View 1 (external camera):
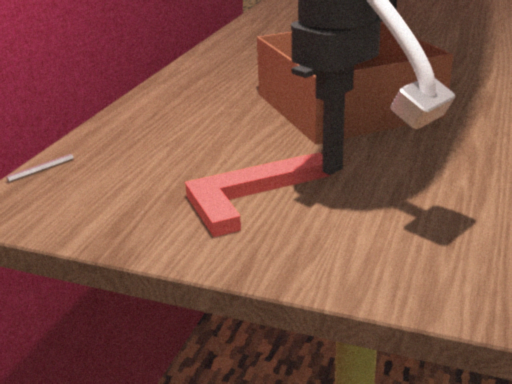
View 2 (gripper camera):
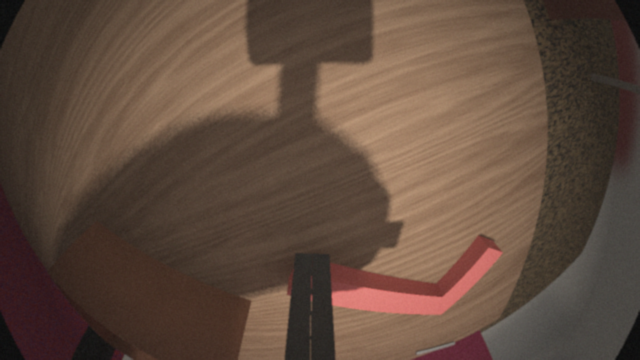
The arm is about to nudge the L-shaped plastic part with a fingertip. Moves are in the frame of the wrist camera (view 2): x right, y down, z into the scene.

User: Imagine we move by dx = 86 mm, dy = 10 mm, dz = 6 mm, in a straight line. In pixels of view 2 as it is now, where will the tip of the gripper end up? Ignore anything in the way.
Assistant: (435, 260)

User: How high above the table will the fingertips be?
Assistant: 11 mm

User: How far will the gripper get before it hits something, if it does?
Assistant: All the way
